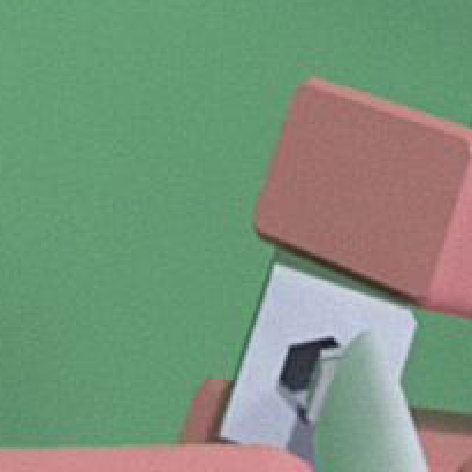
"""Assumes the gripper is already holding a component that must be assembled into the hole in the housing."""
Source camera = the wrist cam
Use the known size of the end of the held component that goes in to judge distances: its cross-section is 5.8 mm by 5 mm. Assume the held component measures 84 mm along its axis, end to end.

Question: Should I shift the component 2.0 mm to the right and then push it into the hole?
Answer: Not yet. That move goes the wrong way. Shift the component 2.0 mm to the left. Then push it straight in.
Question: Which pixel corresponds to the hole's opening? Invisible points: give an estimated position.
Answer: (318, 379)
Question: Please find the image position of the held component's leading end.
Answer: (348, 384)
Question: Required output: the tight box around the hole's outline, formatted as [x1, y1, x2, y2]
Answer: [276, 337, 360, 422]
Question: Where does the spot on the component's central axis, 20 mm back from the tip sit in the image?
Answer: (357, 443)
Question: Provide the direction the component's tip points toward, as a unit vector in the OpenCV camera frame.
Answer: [0.00, 0.17, 0.99]
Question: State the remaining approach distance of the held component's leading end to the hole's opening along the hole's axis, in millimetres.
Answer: Can't tell exactly when looking along the axis: roughly 0 to 6 mm. A side view would help.
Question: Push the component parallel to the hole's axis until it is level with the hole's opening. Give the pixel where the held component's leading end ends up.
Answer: (348, 383)
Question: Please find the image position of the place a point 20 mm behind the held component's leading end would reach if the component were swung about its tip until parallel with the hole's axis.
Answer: (357, 443)
